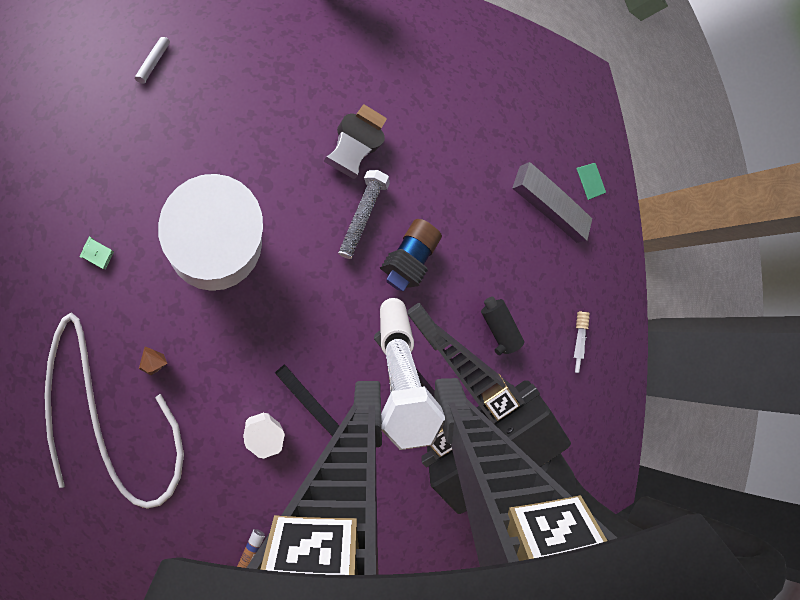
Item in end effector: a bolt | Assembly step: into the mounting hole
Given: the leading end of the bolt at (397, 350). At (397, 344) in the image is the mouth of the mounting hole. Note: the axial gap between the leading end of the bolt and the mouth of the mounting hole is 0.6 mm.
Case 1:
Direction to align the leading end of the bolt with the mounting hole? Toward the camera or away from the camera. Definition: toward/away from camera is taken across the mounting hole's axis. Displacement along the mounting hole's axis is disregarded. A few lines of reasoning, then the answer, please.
Tip at (397, 350), mounting hole at (397, 344)
Gap along the axis ≈ 0.6 mm
Pushed straight in, it lands at (397, 349)
Its miss has a component of 4.5 px away from the camera
Scale that way ≈ 1.85 px/mm
Offset = 4.5 / 1.85 = 2.4 mm
Answer: Toward
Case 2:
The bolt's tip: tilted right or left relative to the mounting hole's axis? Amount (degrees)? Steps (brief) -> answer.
Tip at (397, 350)
50 mm back along its center line: (406, 393)
If it were straight, that would be at (404, 403)
The difference has a component of 3.5 px right
At about 2.67 px/mm, that's 3.5 / 2.67 = 1.3 mm
Its rear end leans asin(1.3 / 50) = 1° that way, so its tip points left
Answer: Left, 1 deg
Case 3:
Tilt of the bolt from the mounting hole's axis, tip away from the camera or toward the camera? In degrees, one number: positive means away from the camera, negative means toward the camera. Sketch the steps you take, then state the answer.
If it were straight, the bolt would be seen about 24° from end-on
It's seen about 19° from end-on
Its rear end leans 24 - 19 = 5° toward the camera, so its tip points away from the camera
Answer: 5
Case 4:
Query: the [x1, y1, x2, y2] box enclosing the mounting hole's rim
[384, 332, 410, 356]
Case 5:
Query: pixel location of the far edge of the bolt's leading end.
(399, 360)
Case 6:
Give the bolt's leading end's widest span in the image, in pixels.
23 px
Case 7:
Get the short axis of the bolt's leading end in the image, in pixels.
22 px
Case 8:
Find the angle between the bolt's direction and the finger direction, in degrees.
5 deg
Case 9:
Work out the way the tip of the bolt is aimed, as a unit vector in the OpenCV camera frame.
[-0.06, -0.21, 0.98]
